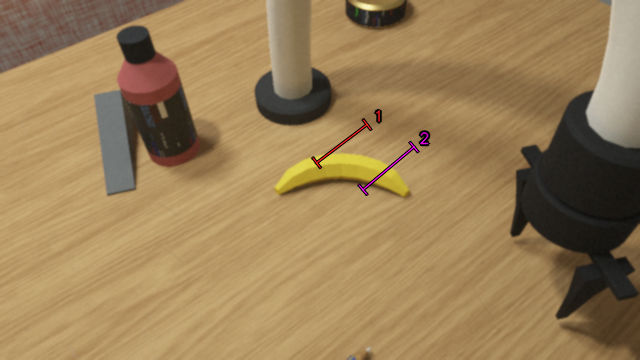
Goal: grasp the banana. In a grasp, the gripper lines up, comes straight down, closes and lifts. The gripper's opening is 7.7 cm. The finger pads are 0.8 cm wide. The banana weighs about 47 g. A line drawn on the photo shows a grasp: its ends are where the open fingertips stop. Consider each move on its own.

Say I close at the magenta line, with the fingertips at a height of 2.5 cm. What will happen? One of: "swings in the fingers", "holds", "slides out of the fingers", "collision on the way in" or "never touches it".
never touches it

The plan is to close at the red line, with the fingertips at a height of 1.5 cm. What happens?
A finger hits the banana on the way in.
